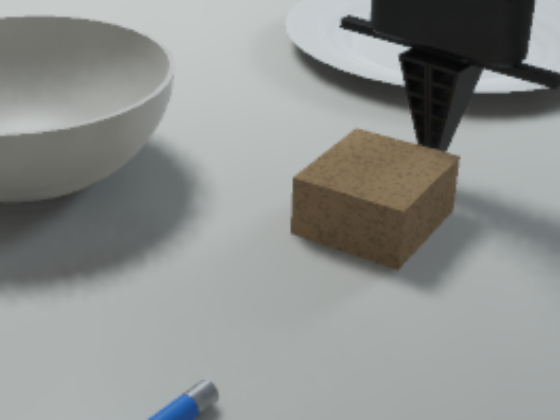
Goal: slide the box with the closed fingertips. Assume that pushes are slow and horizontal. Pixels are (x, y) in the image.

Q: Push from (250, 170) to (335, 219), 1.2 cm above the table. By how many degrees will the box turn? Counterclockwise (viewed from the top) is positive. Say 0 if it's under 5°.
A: 29
